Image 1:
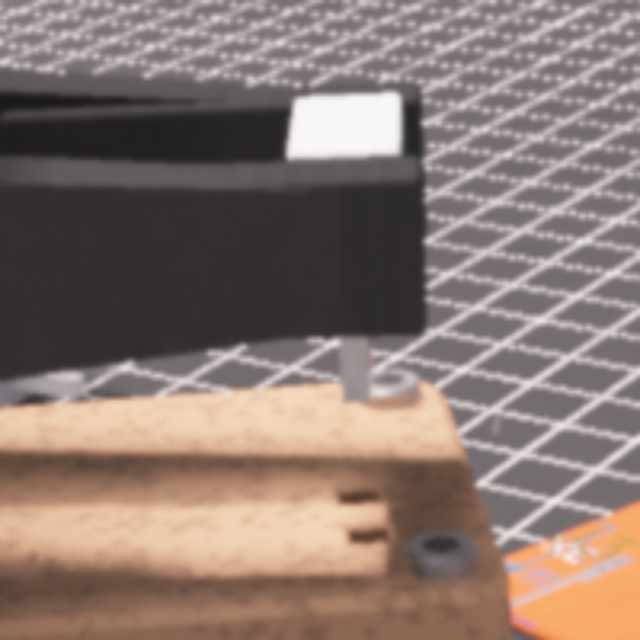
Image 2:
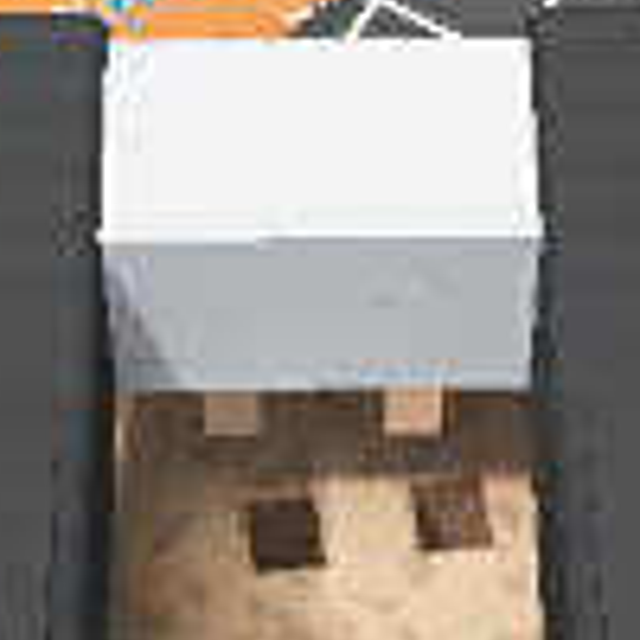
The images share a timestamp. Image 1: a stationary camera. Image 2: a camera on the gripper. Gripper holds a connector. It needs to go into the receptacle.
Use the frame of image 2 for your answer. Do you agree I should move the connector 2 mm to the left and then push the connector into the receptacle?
Not yet. That move goes the wrong way. Twist the connector 7.3° anticlockwise, as seen from its tail end. Move the connector 2 mm to the right. Then push it straight in.
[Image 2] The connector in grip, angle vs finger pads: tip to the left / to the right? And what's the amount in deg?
0.0°
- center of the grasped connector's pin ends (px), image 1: (357, 381)
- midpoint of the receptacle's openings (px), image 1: (364, 513)
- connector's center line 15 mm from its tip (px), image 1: (349, 217)
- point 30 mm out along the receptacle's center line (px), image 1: (349, 187)
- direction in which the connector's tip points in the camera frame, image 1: [0.08, 0.94, 0.33]
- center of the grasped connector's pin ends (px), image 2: (322, 408)
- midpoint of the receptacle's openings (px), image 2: (368, 519)
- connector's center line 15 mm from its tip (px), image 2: (320, 239)
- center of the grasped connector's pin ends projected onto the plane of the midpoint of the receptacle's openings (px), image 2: (318, 522)
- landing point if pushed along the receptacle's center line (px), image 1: (362, 502)
